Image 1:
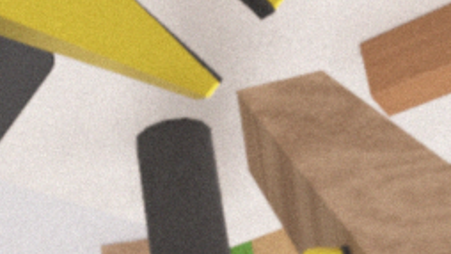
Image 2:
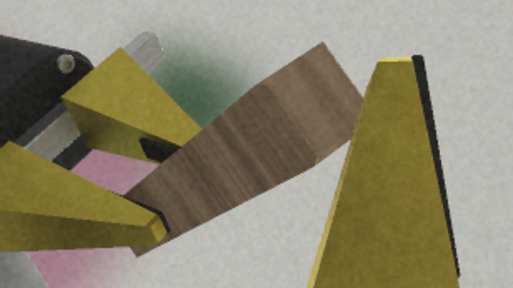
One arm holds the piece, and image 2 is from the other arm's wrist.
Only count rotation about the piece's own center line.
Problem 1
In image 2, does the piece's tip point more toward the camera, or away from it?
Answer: toward
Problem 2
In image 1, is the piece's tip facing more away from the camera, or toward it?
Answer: away
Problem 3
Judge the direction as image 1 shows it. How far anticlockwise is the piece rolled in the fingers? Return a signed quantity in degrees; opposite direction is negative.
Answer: +11
